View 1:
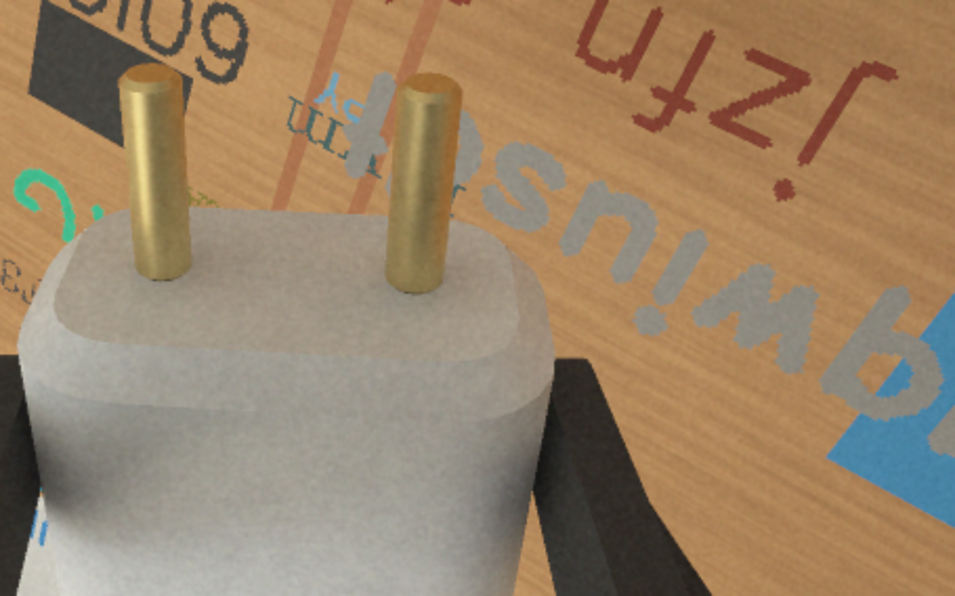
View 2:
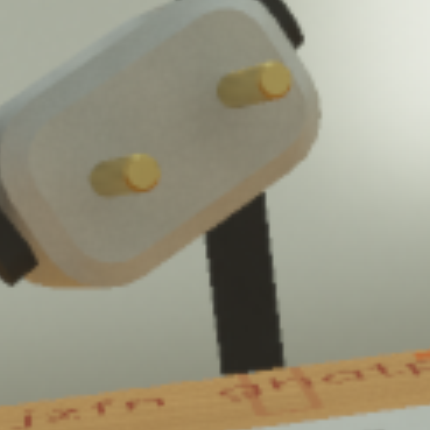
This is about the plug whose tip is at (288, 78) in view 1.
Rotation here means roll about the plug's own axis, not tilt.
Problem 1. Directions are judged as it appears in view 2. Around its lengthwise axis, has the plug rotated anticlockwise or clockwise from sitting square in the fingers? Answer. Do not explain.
Clockwise
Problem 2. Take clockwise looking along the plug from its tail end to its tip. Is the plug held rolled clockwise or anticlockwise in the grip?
Anticlockwise
